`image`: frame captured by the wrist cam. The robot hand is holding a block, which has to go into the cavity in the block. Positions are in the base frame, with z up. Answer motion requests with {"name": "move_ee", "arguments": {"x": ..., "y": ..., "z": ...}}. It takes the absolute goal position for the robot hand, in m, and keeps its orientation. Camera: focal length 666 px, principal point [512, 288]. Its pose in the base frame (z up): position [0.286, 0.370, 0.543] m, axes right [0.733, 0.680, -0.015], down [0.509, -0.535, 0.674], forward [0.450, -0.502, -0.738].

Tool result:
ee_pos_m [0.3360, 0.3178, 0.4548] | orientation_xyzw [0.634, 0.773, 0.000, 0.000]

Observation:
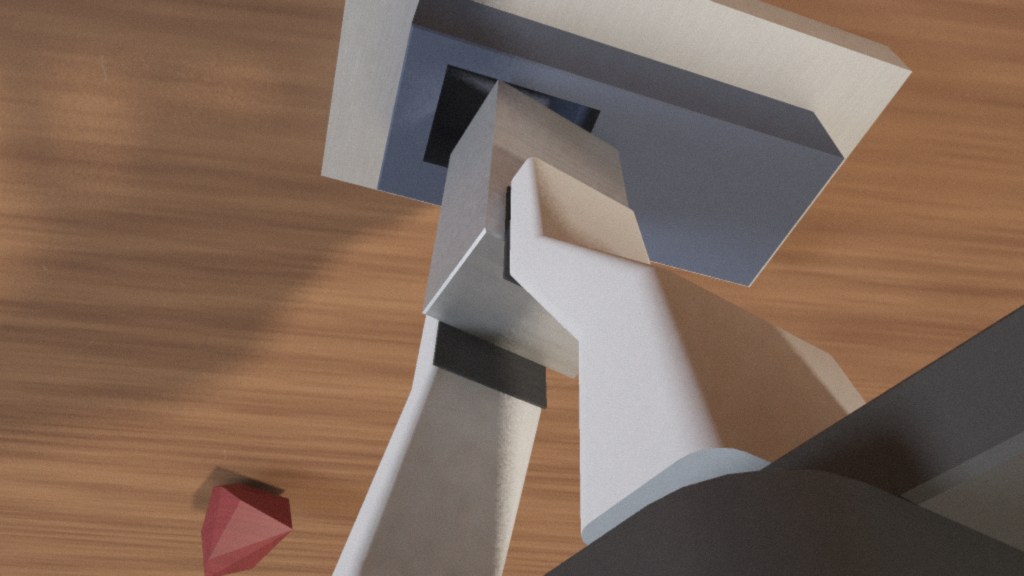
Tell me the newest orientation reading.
[0.634, 0.773, 0.000, 0.000]
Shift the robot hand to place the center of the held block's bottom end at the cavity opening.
{"name": "move_ee", "arguments": {"x": 0.3305, "y": 0.3160, "z": 0.4531}}
